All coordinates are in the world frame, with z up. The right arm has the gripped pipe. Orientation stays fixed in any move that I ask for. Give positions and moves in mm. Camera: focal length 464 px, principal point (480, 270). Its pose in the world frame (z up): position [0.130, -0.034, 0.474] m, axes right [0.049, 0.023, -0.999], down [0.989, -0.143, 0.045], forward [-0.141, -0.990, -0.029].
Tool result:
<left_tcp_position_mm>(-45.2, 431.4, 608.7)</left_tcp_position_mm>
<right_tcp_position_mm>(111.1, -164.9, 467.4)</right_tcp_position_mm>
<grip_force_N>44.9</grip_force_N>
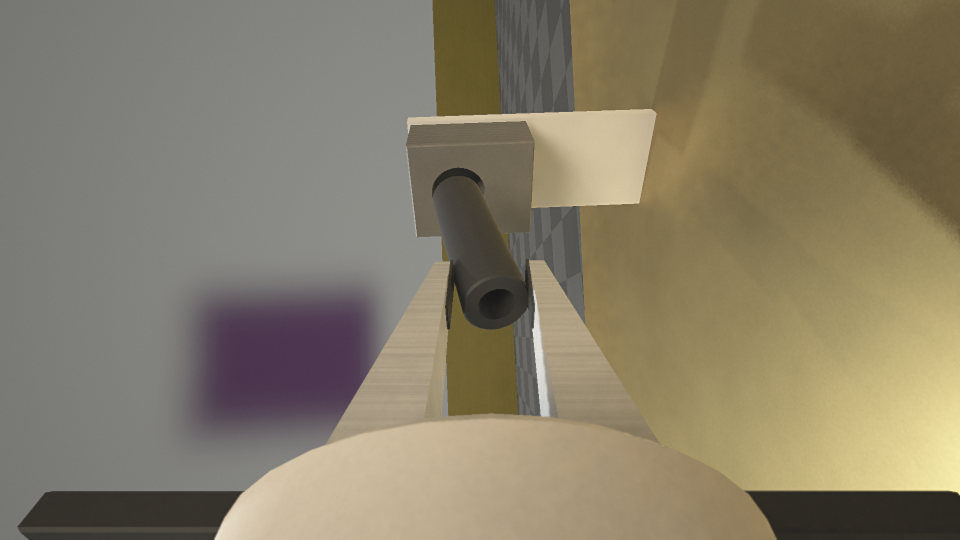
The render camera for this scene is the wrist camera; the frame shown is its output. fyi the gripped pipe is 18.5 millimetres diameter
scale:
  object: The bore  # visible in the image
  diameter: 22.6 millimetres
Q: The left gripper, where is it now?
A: (-45.2, 431.4, 608.7)
